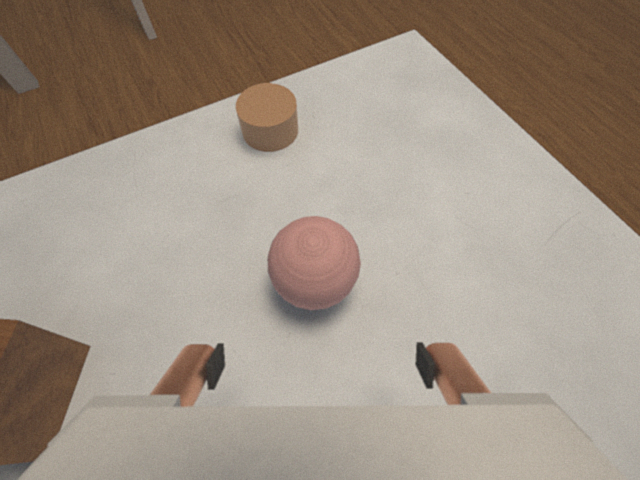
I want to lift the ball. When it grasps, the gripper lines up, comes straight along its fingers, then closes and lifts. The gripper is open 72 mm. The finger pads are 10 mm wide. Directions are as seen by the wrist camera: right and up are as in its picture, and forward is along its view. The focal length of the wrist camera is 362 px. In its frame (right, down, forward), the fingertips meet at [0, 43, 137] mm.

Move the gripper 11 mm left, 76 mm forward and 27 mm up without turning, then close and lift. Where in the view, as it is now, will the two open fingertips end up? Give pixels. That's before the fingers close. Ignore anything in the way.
[240, 267] and [362, 266]

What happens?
It's held firmly, and lifts cleanly.

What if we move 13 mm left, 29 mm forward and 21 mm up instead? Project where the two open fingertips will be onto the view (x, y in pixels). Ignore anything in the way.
[213, 287] and [370, 286]

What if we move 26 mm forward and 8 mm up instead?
[240, 317] and [400, 317]

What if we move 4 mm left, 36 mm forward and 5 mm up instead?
[236, 319] and [387, 318]

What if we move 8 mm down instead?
[225, 374] and [415, 373]
